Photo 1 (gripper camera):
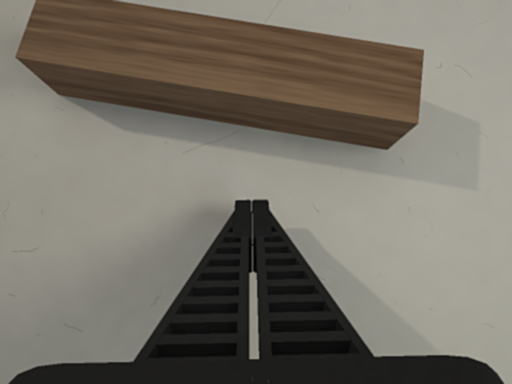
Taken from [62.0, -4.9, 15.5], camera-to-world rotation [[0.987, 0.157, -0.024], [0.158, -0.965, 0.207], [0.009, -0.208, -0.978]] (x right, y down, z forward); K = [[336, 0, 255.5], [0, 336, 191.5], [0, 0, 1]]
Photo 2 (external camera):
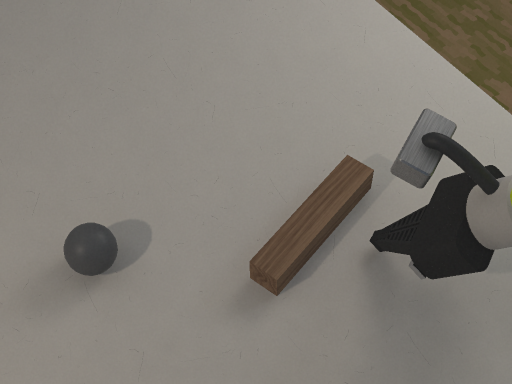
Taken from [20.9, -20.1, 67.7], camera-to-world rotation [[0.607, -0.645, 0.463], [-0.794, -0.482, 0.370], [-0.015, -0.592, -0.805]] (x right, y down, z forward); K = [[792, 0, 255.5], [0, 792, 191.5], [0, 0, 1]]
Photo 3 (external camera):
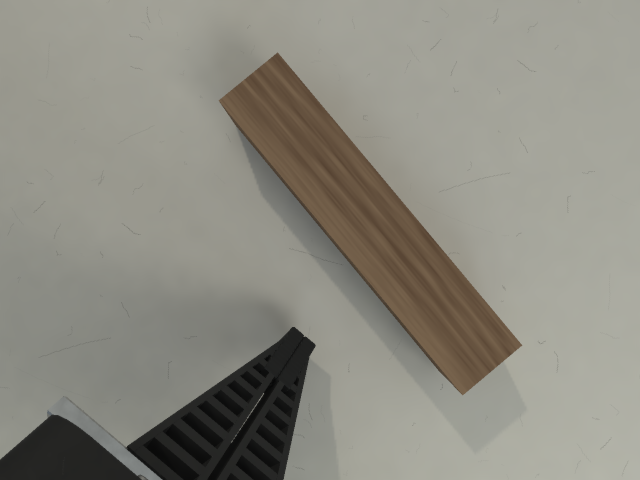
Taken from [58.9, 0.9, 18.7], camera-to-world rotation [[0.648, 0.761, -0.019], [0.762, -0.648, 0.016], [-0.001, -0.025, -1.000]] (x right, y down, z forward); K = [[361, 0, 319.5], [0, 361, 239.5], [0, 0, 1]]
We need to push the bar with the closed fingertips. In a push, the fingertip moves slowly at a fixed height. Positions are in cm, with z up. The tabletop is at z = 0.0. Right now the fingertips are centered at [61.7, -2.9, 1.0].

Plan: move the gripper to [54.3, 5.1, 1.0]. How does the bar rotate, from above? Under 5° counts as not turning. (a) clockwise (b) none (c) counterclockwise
a
